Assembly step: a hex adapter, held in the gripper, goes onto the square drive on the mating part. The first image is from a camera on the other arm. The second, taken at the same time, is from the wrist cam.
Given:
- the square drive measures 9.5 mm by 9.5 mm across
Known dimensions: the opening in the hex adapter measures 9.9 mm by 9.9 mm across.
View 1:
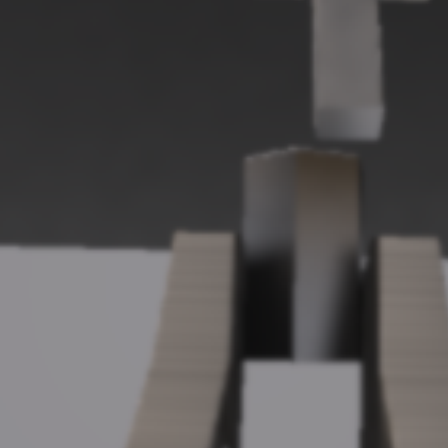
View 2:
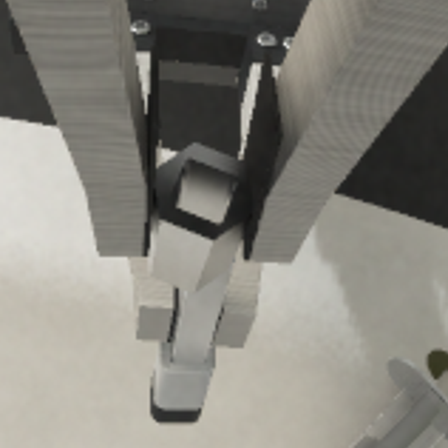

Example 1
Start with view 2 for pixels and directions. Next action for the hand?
Swing the hex adapter's rear end 2° left and 14° farther from the camera, pivoting on its leading end. Twist it 21° counterclockwise, as seen from its rear end. Move the hex adapter 5.1 mm right and 6.4 mm farther from the camera. Then slide it straight on.
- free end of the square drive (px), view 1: [348, 123]
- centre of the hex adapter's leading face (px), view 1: [305, 162]
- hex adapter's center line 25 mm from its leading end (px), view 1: [304, 330]
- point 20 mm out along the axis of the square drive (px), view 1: [352, 251]
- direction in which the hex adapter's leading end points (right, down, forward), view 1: [0.02, -1.00, 0.09]
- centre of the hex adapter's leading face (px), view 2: [186, 251]
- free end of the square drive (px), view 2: [212, 242]
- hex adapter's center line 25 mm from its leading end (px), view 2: [200, 201]
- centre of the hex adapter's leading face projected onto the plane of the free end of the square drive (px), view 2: [184, 261]
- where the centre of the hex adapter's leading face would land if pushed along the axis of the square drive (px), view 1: [305, 140]
